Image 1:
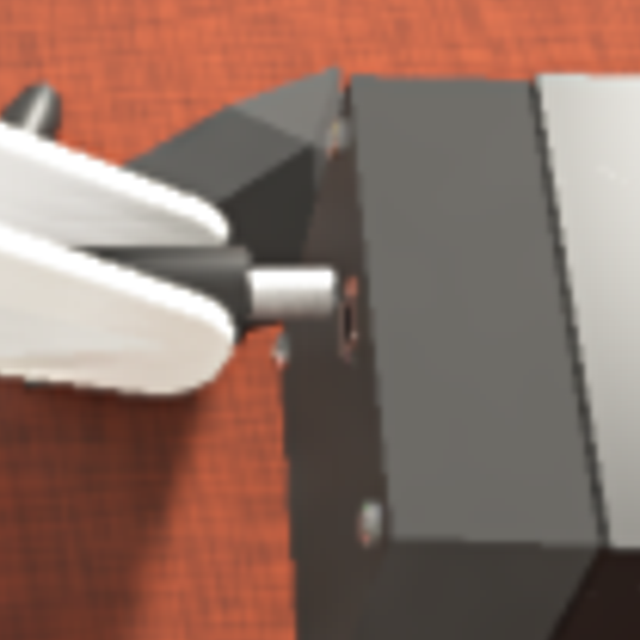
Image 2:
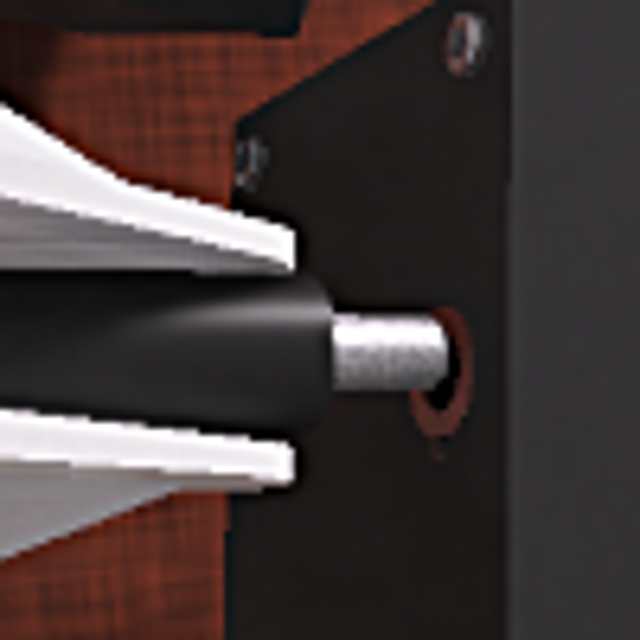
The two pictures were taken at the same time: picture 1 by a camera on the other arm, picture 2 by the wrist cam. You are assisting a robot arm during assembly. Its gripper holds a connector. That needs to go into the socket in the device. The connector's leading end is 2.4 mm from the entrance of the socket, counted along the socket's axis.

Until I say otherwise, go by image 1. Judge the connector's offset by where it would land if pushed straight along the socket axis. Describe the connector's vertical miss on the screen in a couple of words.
Too far up
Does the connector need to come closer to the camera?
No.
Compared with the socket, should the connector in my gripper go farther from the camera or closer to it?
It should go farther from the camera.
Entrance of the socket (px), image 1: (349, 319)
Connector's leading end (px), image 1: (333, 294)
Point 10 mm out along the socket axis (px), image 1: (265, 316)
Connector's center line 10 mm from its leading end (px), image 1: (249, 295)
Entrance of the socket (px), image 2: (441, 372)
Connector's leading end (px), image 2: (434, 353)
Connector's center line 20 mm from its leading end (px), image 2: (182, 353)
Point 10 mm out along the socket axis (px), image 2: (321, 363)
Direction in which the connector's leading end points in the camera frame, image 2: [0.83, -0.07, 0.56]
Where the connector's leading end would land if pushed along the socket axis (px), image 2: (463, 356)
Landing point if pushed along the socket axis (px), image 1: (354, 295)
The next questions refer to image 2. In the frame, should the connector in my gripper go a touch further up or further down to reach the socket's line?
down
